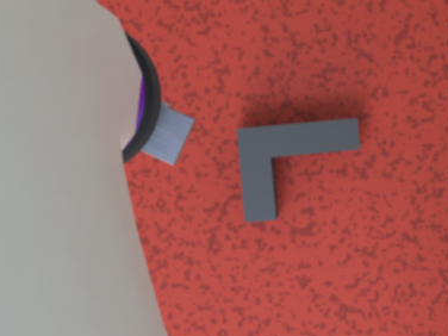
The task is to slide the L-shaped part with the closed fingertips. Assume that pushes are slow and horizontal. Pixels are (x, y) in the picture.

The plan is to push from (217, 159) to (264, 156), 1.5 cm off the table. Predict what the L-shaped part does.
It slides along with almost no turn.
